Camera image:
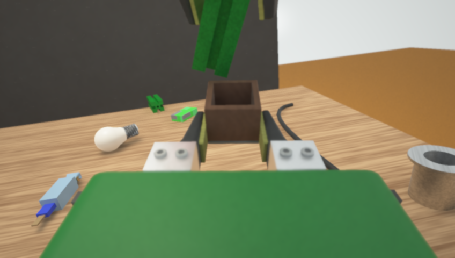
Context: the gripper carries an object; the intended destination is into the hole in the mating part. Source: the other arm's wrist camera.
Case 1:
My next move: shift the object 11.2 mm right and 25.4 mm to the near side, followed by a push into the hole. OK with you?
Not yet. Tilt the object's rear end 16.6 degrees left, pivoting on its tip. Then make that move, and guide it straight in.

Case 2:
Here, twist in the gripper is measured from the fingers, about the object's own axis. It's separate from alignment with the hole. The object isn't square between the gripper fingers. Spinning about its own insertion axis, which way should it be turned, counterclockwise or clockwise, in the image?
clockwise

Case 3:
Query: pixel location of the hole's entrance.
(232, 93)

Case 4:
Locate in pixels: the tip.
(211, 65)

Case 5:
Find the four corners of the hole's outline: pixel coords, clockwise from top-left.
(213, 83), (252, 82), (254, 104), (210, 105)

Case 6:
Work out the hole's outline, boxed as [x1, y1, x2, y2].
[210, 82, 254, 105]

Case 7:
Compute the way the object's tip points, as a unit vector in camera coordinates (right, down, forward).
[-0.26, 0.73, 0.63]

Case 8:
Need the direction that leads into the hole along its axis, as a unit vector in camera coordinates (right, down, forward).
[0.02, 0.75, 0.66]

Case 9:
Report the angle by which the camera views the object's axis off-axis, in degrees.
64.2 degrees

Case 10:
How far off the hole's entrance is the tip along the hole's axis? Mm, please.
3.4 mm

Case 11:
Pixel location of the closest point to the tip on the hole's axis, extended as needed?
(232, 87)

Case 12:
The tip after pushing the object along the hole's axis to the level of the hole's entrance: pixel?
(211, 70)
